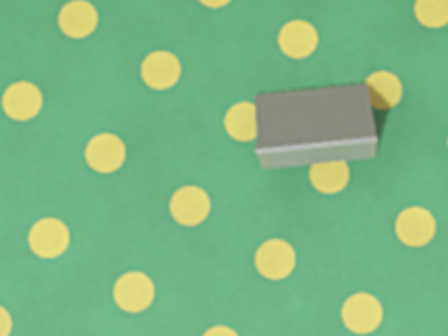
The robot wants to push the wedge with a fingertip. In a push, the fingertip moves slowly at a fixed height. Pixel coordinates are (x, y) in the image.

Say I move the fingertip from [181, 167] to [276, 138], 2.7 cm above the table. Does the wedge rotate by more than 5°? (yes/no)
no
